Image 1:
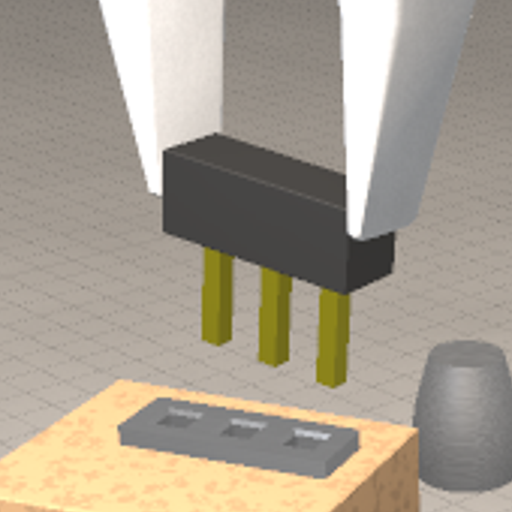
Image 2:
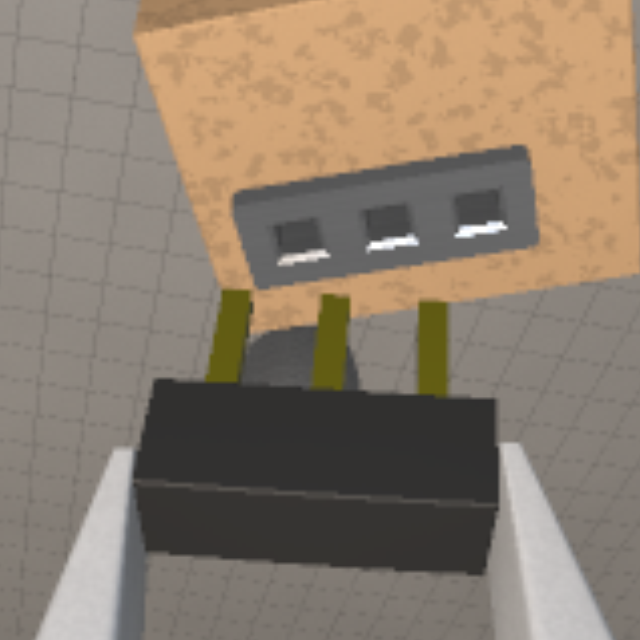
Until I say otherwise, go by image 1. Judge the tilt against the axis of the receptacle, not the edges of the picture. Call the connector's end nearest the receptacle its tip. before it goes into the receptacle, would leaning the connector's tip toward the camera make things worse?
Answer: no
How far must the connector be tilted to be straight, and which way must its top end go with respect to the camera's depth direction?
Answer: 3 degrees, top end away from the camera
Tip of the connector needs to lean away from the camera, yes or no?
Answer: No
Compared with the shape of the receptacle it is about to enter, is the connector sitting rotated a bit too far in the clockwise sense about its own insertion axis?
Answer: Yes
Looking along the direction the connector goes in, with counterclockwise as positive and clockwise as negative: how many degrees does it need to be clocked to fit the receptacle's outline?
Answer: 12°
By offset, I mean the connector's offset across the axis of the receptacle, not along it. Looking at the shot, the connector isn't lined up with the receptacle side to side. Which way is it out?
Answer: Right
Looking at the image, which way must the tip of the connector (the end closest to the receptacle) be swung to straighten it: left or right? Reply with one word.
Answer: right
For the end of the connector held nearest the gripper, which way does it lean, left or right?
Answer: right
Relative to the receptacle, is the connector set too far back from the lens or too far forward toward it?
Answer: Too far forward toward the lens, 3.9 mm.
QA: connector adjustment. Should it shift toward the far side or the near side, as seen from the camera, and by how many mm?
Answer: Far side, 3.9 mm
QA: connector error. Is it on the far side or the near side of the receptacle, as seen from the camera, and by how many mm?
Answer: Near side, 3.9 mm
